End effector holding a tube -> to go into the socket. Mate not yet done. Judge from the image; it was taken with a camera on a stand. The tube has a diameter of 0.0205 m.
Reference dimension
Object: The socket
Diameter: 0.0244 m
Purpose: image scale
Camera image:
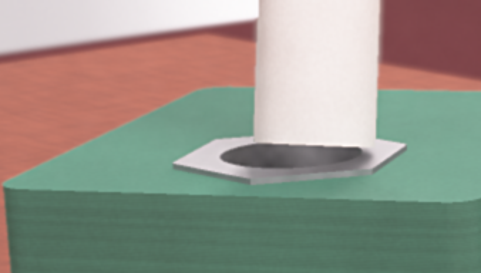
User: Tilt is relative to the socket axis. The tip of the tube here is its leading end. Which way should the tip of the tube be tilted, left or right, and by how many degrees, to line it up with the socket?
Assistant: Right, 5 degrees
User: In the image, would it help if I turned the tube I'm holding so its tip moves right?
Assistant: Yes
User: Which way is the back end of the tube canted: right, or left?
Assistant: It's canted right.
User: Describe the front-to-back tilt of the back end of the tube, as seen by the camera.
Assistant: Leaning away from the camera
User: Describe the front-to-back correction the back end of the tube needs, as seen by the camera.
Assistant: Leaning toward the camera
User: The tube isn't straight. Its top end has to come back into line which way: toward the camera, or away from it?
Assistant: toward
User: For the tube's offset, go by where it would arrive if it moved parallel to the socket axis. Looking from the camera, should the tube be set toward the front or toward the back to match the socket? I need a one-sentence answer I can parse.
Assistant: It should be set toward the back.
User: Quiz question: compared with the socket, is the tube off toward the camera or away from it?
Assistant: Toward it
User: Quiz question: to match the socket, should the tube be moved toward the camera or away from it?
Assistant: Away from it
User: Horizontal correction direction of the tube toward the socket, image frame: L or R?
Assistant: L
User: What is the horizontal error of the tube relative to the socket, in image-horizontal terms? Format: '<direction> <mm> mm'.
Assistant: right 4 mm
